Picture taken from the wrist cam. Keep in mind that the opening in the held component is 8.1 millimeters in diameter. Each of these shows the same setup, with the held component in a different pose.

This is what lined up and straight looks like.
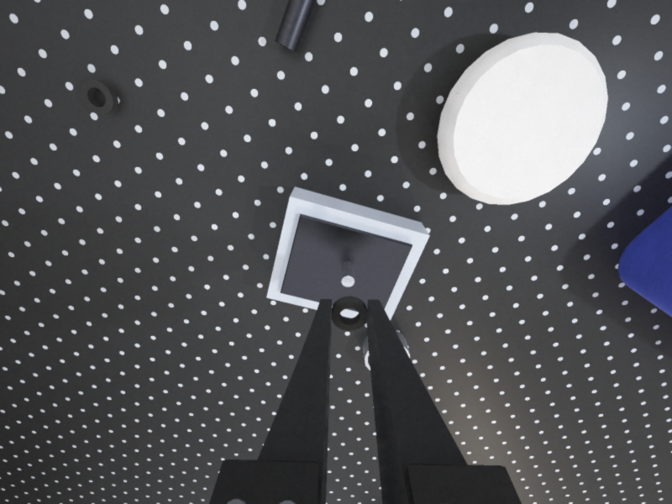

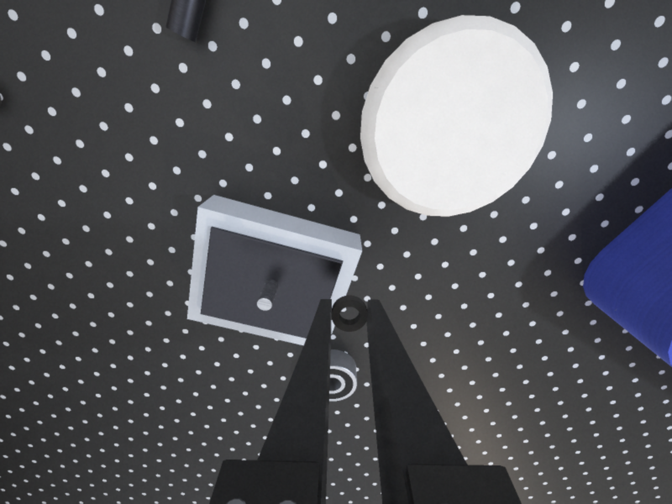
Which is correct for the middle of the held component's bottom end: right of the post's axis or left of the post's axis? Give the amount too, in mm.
right, 34.5 mm

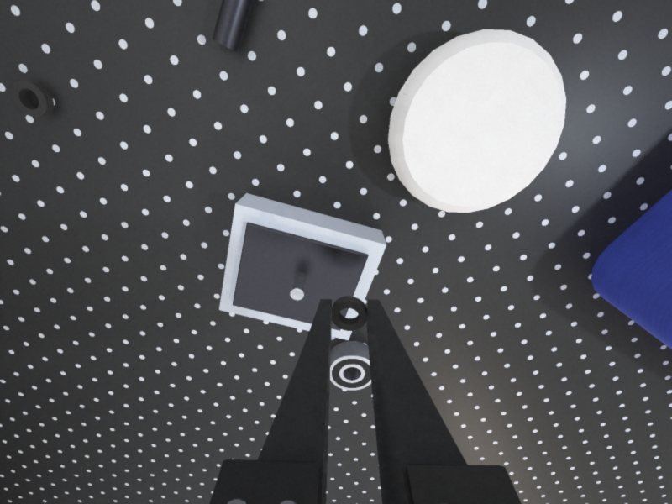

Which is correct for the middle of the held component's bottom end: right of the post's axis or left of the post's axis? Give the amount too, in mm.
right, 22.7 mm

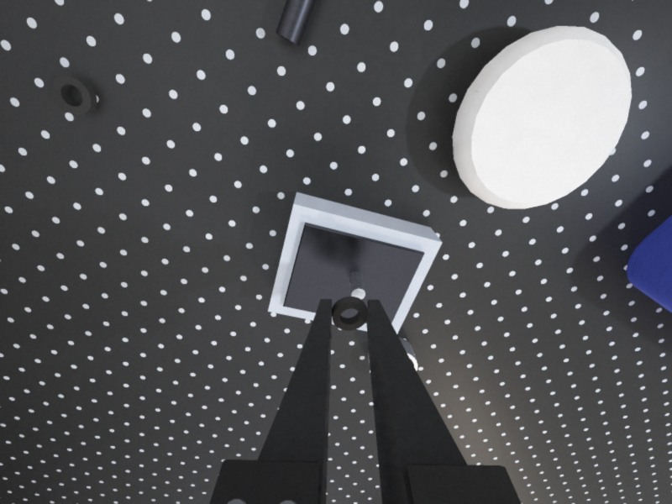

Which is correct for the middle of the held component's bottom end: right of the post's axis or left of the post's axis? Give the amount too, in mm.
left, 4.9 mm

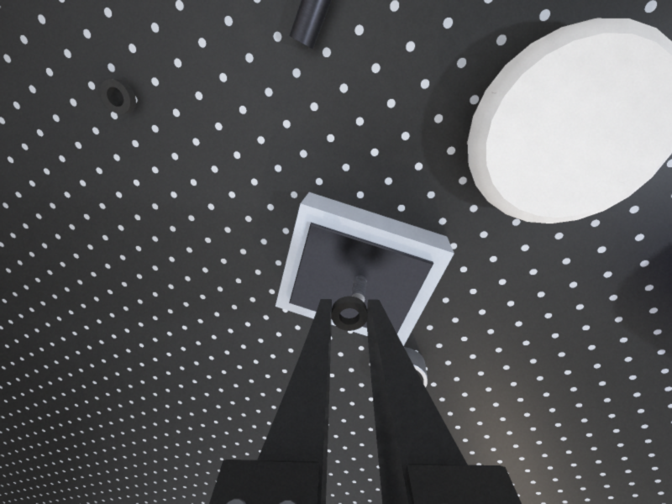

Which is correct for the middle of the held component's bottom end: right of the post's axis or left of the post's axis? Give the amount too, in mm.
left, 2.8 mm
